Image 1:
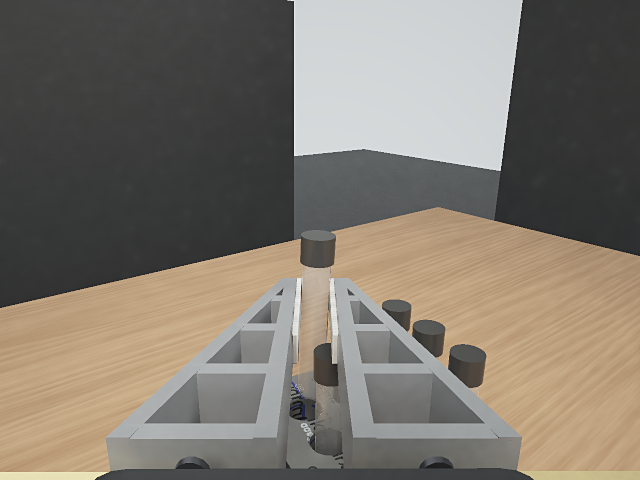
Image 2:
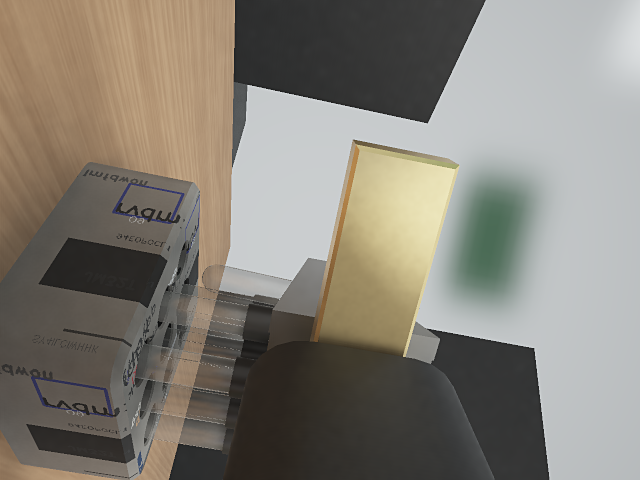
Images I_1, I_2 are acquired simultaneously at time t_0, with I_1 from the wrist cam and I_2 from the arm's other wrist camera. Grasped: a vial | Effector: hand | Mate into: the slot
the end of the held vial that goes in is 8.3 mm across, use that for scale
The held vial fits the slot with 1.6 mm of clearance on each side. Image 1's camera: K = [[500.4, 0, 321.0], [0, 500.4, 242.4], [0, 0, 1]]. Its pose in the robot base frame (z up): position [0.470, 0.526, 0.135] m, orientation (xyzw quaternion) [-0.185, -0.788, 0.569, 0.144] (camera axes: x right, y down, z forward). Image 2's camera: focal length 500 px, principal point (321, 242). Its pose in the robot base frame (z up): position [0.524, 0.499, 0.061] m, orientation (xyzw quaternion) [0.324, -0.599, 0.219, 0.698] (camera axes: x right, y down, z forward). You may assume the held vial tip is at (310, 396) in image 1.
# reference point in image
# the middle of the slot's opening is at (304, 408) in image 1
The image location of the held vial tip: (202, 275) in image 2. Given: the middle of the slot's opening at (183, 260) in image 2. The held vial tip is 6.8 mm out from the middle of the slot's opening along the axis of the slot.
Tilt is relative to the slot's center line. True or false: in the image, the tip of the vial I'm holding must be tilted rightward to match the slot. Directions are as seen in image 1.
True
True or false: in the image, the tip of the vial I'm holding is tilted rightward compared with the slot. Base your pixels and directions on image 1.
False
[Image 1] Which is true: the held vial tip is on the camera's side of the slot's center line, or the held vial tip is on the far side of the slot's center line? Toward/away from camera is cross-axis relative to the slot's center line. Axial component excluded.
Camera's side
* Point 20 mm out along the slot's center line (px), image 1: (304, 354)
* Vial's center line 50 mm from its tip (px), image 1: (317, 247)
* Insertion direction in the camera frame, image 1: [-0.02, 0.95, 0.31]
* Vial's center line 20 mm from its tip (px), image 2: (270, 290)
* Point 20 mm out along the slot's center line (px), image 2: (250, 273)
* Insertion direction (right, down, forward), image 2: [-0.98, -0.19, -0.07]
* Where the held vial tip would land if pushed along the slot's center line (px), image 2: (179, 270)
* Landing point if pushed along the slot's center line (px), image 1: (310, 414)
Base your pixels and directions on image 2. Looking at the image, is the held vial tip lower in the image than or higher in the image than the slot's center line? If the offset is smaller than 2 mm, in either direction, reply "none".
Lower
